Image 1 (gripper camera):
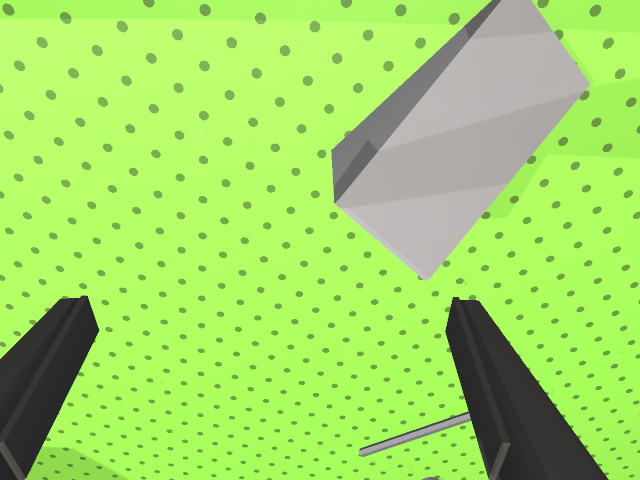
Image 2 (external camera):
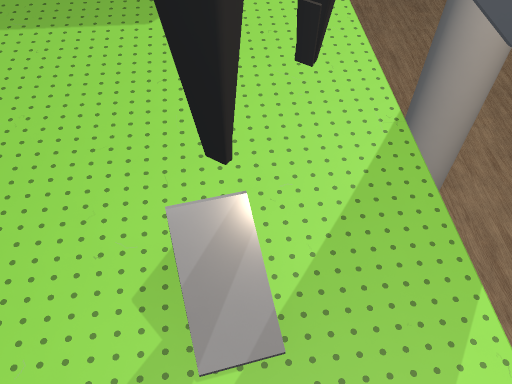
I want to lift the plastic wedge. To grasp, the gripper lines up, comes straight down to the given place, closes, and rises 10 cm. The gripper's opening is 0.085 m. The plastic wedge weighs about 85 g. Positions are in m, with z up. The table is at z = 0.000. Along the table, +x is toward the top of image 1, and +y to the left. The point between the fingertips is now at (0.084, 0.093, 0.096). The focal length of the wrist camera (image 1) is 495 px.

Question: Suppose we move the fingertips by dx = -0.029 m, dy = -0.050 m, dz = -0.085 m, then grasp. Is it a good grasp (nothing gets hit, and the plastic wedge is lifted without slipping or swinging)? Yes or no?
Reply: No
